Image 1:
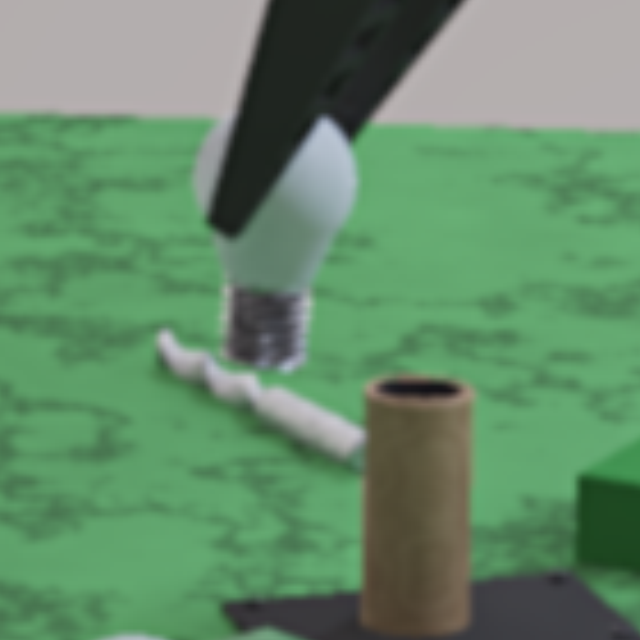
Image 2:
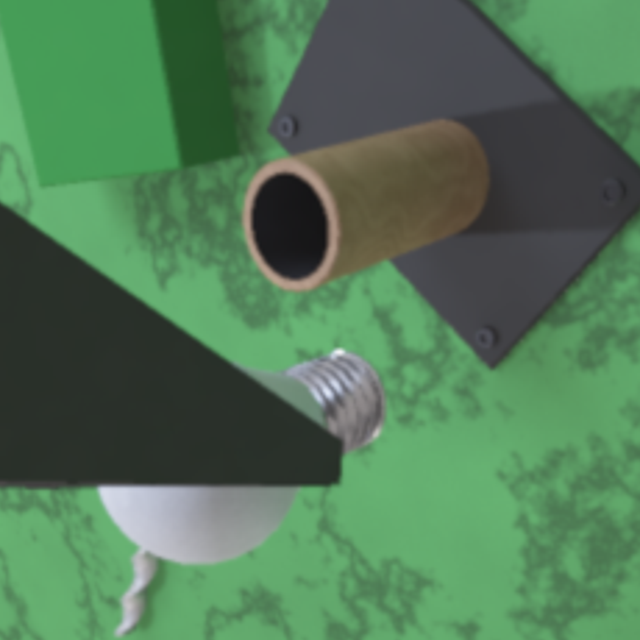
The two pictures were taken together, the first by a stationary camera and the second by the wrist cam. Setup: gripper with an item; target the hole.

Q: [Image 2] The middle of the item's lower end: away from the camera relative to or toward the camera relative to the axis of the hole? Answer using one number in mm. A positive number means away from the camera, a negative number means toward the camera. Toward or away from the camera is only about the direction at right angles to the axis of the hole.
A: -3.6
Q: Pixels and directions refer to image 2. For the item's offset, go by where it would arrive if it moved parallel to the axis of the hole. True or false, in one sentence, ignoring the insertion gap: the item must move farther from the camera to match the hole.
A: True, it must move farther from the camera.
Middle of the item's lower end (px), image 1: (262,360)
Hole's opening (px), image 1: (419,389)
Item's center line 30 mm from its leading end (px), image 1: (273,211)
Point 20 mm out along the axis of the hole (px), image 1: (421,289)
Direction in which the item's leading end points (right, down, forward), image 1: [-0.12, 0.95, 0.30]
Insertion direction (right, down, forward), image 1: [-0.05, 0.95, 0.30]
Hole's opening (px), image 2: (288,227)
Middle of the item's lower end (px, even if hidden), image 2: (350,398)
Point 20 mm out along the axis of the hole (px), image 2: (207,253)
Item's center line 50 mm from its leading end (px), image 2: (126,490)
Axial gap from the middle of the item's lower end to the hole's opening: 4.5 mm
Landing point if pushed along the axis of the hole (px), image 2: (365,390)
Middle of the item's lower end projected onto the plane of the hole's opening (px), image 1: (262,383)
